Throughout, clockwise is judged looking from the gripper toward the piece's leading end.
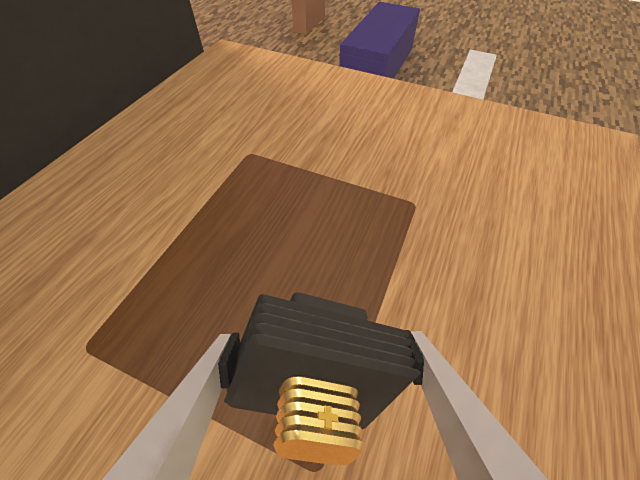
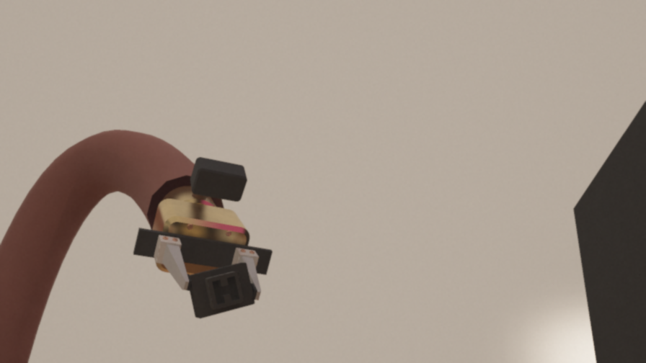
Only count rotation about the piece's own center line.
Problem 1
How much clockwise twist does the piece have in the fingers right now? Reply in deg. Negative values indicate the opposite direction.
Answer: 21.8
